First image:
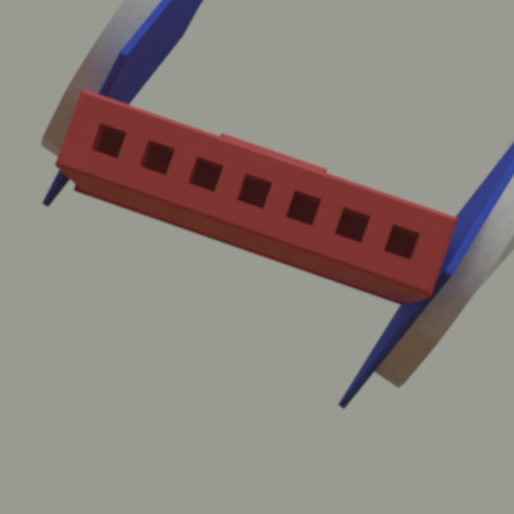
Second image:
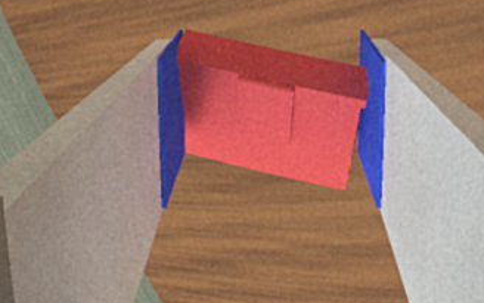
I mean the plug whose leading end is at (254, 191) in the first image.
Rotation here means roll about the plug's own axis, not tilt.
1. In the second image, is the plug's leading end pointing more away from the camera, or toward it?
away
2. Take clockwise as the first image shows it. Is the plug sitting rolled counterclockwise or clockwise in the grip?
counterclockwise
